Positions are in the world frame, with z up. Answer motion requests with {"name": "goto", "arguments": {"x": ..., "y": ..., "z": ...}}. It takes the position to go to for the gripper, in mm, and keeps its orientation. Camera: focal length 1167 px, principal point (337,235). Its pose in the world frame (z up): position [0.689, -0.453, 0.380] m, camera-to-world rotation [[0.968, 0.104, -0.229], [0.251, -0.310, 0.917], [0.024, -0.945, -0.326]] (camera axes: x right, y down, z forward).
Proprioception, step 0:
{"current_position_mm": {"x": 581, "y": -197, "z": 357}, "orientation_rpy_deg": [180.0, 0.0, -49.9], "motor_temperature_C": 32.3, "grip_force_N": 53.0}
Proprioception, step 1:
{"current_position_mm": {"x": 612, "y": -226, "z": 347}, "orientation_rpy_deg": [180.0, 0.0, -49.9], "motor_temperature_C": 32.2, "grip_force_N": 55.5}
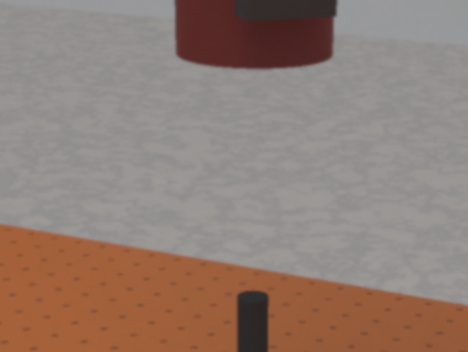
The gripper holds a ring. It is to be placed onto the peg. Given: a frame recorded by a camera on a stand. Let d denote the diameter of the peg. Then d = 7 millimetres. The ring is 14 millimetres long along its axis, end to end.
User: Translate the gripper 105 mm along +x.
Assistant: {"name": "goto", "arguments": {"x": 717, "y": -226, "z": 347}}
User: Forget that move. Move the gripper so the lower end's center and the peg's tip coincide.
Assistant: {"name": "goto", "arguments": {"x": 612, "y": -226, "z": 293}}
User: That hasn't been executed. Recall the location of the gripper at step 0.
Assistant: {"x": 581, "y": -197, "z": 357}
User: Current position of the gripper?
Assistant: {"x": 612, "y": -226, "z": 347}
